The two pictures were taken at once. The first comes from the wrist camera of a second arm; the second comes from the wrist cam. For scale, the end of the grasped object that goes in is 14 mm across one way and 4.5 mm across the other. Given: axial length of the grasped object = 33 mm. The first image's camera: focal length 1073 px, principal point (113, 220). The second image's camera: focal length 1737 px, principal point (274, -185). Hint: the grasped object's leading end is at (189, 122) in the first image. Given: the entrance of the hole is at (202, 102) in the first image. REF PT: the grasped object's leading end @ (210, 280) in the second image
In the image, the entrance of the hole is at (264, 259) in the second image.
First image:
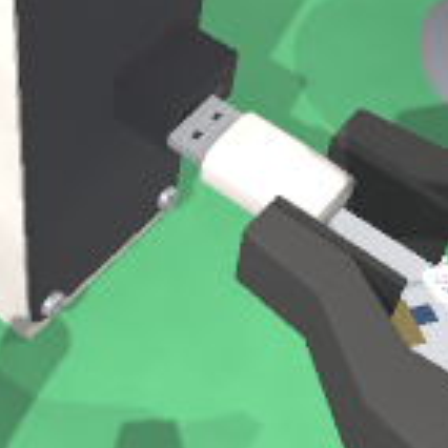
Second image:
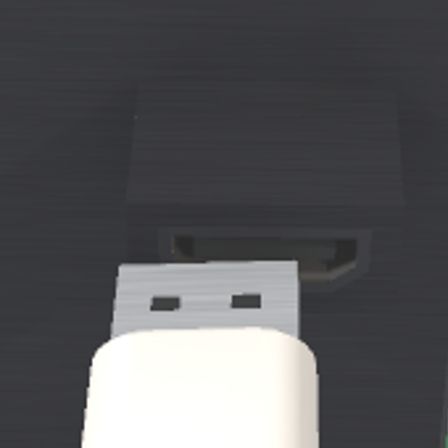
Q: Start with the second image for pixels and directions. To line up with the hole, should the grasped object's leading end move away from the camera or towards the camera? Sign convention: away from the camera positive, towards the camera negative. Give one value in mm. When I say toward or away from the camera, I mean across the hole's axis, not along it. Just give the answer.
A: -2

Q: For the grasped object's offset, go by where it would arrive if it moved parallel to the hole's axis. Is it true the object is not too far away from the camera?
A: No

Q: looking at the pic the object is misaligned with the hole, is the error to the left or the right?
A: to the left

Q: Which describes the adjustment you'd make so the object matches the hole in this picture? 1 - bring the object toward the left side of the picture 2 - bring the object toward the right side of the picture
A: 2

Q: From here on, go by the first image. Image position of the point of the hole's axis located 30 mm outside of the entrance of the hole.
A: (329, 181)

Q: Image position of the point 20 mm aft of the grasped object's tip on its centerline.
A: (271, 174)

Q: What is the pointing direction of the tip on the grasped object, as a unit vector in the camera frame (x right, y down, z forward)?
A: [-0.76, -0.54, 0.37]

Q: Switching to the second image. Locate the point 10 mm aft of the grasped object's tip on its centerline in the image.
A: (204, 382)

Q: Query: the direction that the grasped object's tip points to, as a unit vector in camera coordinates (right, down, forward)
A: [0.01, -0.54, 0.84]

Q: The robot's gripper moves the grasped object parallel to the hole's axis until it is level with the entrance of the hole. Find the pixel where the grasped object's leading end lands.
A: (210, 279)

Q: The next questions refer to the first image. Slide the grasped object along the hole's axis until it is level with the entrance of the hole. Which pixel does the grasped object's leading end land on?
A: (188, 121)

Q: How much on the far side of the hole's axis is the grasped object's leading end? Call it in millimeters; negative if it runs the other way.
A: -1

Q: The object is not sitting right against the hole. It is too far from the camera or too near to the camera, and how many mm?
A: Too near to the camera, by 1 mm.

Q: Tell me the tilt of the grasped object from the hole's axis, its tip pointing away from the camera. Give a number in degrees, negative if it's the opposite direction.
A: 0

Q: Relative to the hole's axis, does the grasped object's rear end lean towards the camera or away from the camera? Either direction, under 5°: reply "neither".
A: neither

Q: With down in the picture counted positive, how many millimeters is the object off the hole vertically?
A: 5 mm

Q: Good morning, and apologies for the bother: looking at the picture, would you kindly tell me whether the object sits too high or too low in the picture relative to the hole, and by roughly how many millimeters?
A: Too low, by 5 mm
